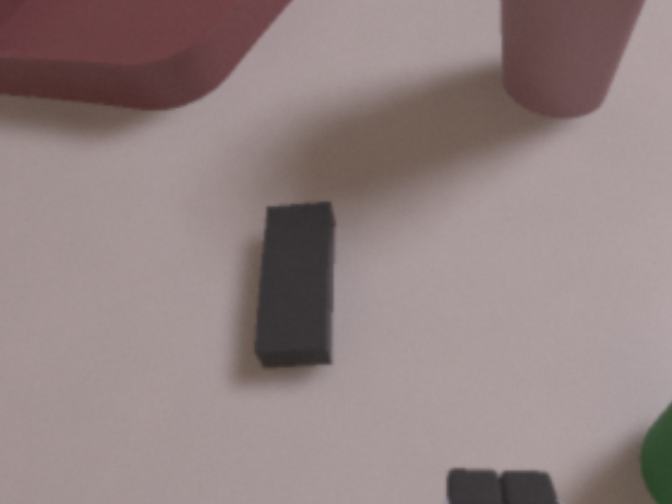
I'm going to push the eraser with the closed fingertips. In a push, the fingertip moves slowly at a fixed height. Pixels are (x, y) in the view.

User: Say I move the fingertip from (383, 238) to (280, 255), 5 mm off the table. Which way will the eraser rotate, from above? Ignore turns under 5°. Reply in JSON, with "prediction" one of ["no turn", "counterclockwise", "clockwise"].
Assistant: {"prediction": "counterclockwise"}
